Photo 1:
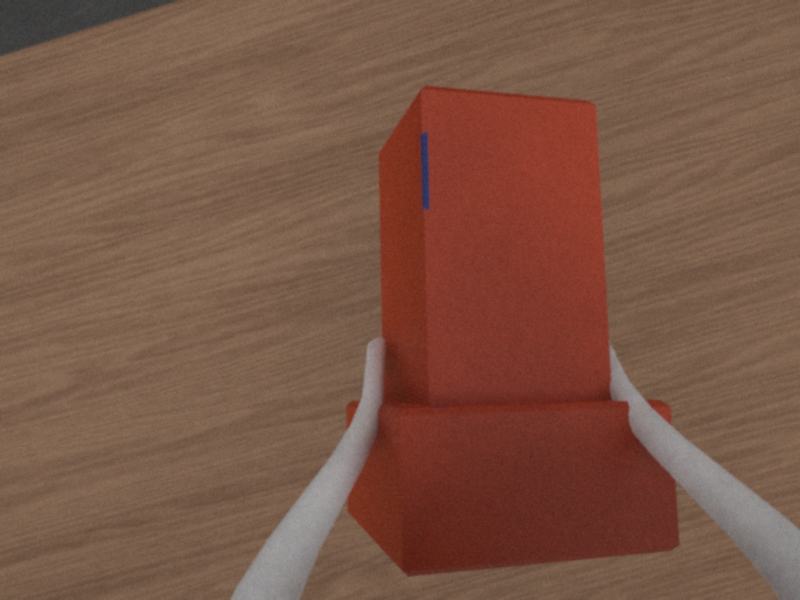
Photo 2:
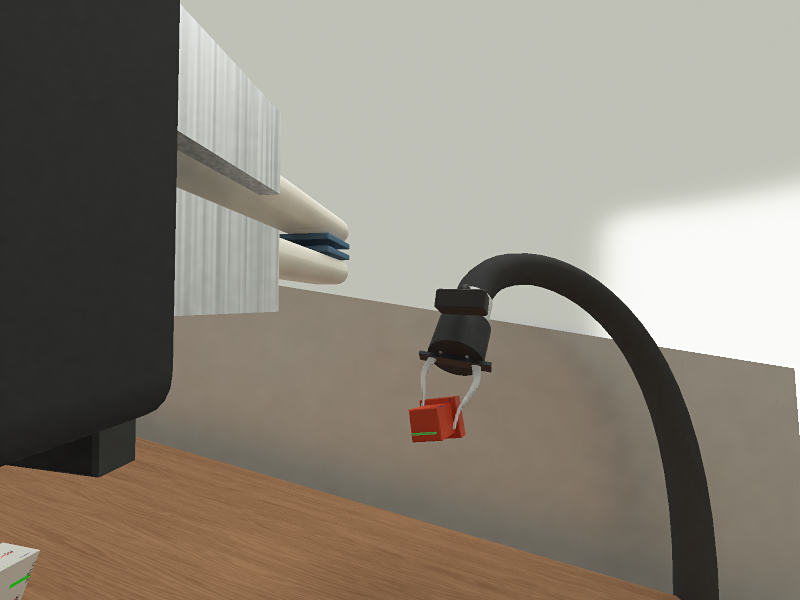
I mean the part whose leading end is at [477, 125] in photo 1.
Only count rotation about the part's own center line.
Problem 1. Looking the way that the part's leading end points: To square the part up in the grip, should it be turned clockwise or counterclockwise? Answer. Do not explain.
counterclockwise
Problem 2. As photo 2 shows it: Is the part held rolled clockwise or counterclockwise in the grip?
counterclockwise
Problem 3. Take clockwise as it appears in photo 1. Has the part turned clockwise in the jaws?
yes
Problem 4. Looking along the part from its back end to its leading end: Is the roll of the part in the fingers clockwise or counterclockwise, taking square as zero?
clockwise
